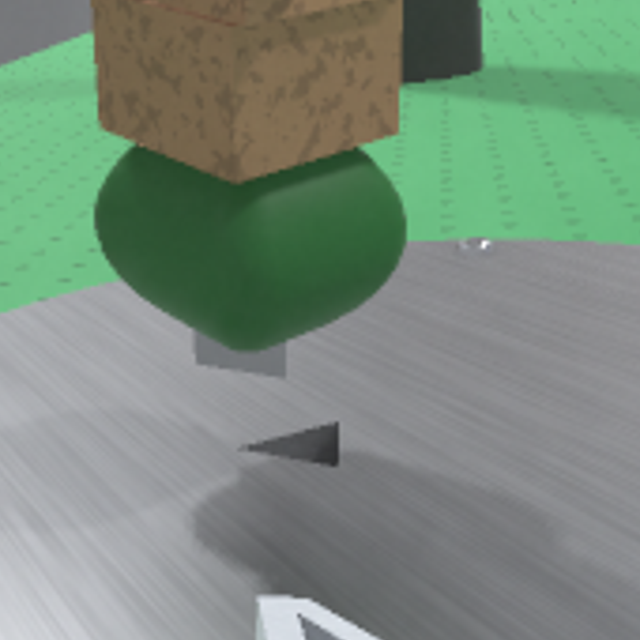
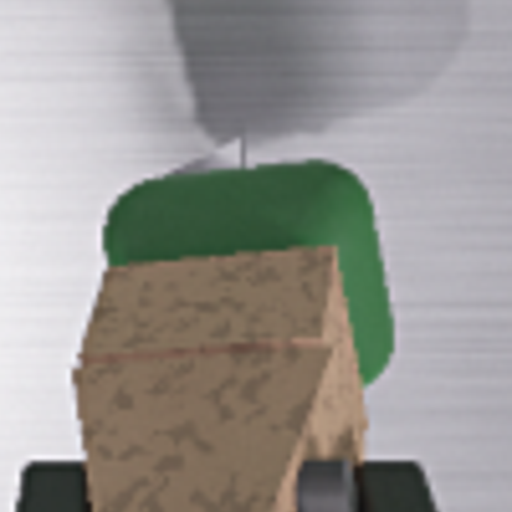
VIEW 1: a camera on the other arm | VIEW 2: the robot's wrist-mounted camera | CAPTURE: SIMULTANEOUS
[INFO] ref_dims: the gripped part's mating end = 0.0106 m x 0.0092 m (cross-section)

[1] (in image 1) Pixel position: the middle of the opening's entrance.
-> (303, 445)
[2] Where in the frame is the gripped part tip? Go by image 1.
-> (250, 359)
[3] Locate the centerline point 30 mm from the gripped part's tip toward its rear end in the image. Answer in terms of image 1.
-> (245, 97)
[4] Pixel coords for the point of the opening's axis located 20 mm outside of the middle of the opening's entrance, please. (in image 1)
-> (288, 269)
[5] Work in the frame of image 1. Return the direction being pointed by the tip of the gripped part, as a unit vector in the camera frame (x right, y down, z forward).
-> [0.04, 0.90, 0.43]
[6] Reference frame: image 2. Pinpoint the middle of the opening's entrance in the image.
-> (211, 183)
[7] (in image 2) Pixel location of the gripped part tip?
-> (264, 204)
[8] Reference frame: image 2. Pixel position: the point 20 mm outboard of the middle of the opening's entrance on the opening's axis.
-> (221, 282)
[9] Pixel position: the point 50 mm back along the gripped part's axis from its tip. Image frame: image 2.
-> (207, 505)
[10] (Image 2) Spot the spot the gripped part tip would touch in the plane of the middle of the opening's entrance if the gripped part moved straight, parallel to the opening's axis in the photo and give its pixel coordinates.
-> (258, 161)
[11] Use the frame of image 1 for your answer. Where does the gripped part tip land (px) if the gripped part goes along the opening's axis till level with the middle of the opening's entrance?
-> (257, 436)
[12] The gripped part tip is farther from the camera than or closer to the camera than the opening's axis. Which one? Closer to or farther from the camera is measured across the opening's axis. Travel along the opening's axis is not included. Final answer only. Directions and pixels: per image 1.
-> farther
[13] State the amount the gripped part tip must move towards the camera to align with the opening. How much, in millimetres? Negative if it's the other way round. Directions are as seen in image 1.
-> 3.6
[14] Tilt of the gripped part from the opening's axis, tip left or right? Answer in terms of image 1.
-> left
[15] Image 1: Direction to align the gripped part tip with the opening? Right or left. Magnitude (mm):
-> right, 5.1 mm
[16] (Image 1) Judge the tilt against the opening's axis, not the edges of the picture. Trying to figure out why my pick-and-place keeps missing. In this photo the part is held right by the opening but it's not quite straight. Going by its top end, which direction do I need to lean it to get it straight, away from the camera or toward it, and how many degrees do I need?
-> Away from the camera, 9°
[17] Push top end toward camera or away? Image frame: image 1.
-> away
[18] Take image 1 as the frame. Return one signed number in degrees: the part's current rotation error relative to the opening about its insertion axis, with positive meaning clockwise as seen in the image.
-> -13
